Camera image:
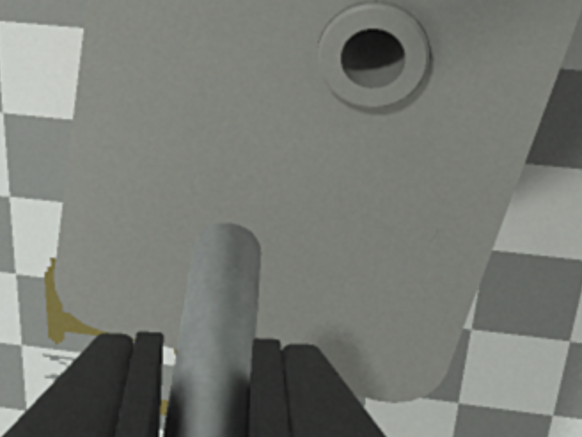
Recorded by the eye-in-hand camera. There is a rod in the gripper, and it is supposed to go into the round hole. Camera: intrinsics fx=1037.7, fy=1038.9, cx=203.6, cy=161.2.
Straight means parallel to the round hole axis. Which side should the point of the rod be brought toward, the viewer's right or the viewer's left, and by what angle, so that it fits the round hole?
The viewer's right, 6°

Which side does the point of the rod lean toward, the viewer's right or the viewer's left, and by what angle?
The viewer's left, 6°

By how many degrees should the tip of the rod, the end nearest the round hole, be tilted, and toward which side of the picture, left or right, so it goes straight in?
6° to the right

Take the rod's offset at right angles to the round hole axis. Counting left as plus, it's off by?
10.5 mm

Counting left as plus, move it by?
-10.5 mm

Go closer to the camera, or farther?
Closer.
